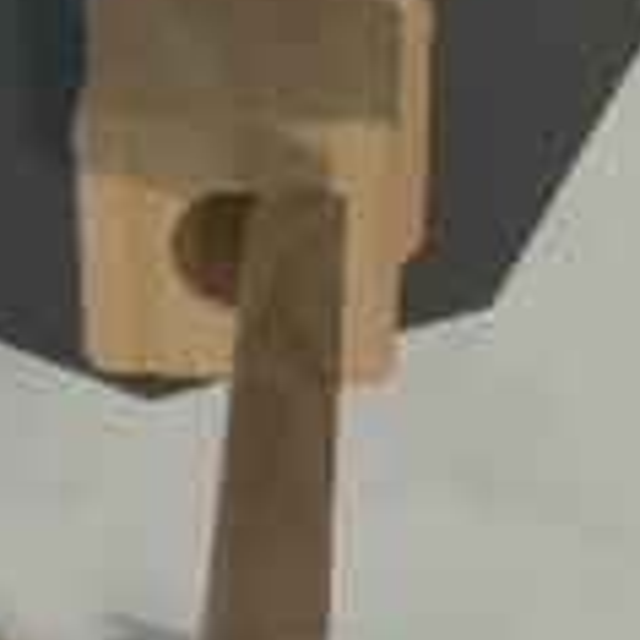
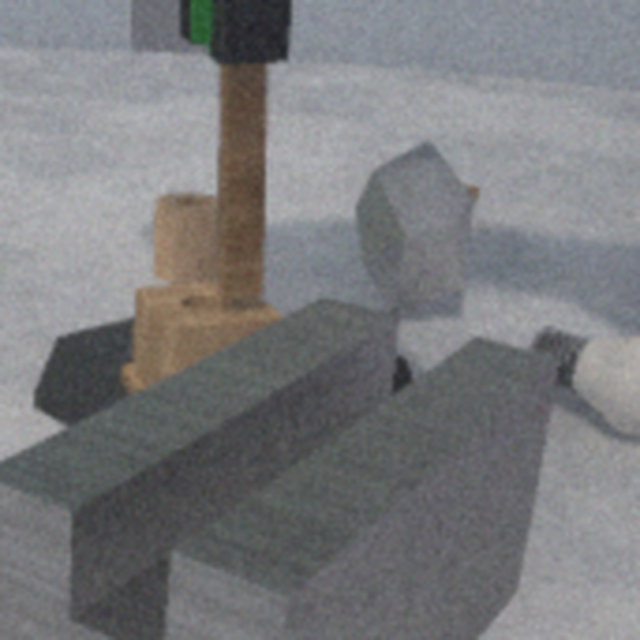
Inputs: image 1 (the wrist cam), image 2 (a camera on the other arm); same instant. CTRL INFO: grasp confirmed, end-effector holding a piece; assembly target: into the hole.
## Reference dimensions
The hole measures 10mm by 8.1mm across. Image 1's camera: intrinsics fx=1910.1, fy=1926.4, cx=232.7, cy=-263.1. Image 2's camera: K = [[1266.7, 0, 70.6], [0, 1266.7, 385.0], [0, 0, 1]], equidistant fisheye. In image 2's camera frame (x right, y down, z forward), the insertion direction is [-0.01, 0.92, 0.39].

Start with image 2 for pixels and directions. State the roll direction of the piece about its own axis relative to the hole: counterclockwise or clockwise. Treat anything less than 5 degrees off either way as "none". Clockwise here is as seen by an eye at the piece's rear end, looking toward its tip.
none

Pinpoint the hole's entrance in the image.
(207, 301)

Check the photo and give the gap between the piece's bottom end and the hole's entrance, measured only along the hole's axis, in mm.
3.4

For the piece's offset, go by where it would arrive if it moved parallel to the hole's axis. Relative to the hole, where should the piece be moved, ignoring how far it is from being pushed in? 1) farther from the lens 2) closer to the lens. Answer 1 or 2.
1

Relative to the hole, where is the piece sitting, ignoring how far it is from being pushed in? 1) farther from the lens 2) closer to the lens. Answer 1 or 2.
2

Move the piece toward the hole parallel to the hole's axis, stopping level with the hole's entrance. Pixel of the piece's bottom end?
(239, 309)

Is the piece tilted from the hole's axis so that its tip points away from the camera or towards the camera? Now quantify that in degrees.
1.8 degrees away

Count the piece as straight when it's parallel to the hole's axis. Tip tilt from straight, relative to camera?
1.8° away from the camera.

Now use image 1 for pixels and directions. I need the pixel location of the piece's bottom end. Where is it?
(309, 237)

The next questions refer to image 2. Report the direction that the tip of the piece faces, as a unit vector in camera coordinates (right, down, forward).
[0.03, 0.91, 0.41]

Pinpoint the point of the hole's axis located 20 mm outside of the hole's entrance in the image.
(212, 200)

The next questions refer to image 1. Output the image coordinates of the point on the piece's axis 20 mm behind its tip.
(294, 459)

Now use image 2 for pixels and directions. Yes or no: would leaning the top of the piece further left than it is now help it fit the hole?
no

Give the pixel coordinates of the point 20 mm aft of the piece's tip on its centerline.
(241, 190)

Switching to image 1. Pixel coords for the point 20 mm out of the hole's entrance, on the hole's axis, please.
(205, 456)

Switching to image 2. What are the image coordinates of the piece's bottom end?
(240, 292)

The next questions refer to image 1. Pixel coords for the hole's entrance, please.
(236, 253)

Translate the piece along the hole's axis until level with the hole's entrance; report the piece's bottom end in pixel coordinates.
(312, 207)

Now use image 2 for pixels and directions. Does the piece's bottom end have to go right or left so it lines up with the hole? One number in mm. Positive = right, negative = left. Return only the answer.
-6.0

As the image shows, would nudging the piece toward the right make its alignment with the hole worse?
Yes

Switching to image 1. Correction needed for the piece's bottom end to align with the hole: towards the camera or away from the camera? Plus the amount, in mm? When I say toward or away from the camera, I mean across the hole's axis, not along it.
4.8 mm away
